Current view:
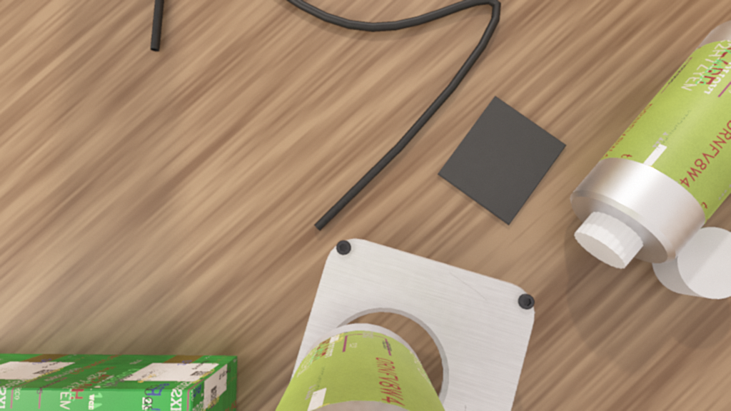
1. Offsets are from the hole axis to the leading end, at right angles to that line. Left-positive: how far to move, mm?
-8.5 mm
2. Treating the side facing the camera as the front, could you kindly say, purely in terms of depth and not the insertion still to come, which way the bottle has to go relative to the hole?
Toward the front
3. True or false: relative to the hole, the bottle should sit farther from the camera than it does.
False
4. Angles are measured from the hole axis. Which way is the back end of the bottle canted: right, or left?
It's canted right.
